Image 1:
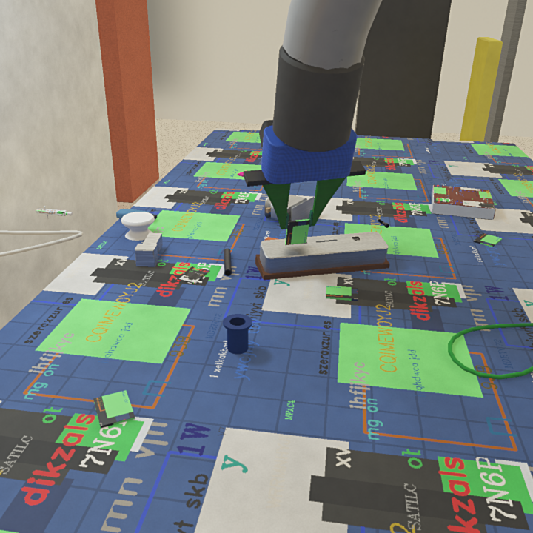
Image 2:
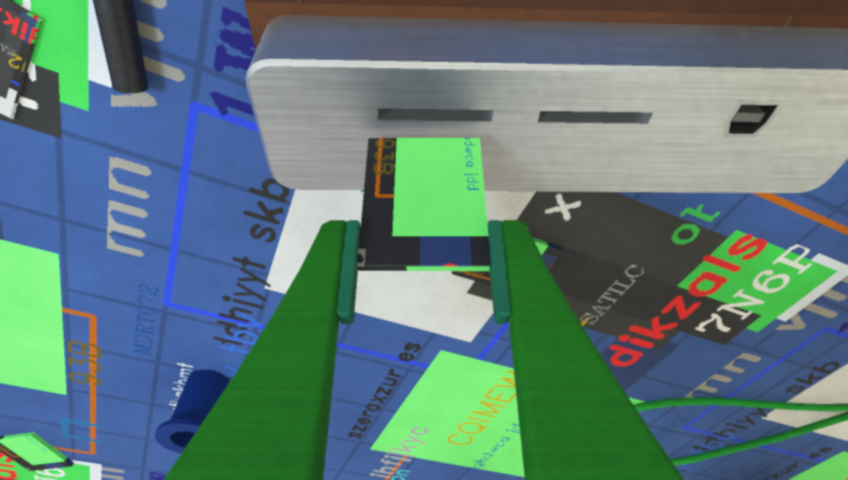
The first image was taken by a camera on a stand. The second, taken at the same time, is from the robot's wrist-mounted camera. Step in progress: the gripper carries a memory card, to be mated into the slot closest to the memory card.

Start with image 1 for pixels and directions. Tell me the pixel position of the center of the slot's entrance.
(296, 243)
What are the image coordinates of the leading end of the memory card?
(295, 243)
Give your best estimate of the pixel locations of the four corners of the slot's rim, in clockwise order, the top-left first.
(285, 243), (306, 241), (307, 243), (285, 245)
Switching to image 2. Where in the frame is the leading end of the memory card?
(424, 140)
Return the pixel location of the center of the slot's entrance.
(435, 115)
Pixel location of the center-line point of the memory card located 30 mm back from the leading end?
(424, 259)
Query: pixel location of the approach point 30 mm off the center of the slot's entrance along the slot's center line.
(442, 215)
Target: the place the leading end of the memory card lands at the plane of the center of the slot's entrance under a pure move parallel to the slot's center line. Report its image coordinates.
(423, 132)
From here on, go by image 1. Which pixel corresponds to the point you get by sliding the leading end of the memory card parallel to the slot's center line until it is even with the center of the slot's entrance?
(295, 245)
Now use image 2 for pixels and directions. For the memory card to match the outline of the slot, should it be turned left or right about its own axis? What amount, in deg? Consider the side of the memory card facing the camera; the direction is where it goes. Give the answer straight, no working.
right, 2°
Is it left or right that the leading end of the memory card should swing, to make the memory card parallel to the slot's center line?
left
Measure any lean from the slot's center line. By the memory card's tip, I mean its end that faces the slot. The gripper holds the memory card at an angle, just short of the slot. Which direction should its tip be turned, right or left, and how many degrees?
Left, 2 degrees
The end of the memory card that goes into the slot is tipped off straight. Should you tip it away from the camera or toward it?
away
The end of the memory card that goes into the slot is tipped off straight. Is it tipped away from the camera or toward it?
toward
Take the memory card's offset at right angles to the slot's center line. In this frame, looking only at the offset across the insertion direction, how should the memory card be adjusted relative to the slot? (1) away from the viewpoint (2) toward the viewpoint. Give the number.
2
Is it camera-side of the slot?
No.
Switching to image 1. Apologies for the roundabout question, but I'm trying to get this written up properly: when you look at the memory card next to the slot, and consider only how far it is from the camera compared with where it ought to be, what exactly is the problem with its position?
It's too close to the camera
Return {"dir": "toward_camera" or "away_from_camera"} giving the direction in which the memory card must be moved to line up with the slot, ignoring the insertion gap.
{"dir": "away_from_camera"}
